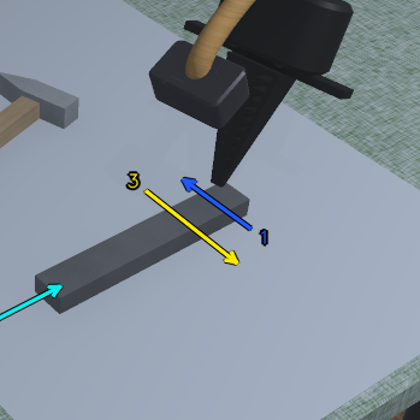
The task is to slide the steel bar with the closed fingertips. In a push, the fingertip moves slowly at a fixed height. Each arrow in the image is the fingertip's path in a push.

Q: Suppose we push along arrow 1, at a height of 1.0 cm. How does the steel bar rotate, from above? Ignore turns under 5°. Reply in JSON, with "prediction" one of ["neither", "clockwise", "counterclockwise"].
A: {"prediction": "counterclockwise"}
